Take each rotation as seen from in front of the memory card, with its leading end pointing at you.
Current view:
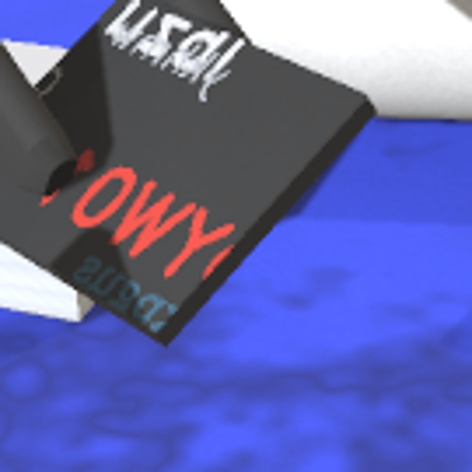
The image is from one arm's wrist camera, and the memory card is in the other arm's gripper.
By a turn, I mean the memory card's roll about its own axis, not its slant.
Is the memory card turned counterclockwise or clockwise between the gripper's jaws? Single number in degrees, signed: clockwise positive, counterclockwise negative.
-28
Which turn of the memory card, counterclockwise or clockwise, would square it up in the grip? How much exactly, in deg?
clockwise, 28°
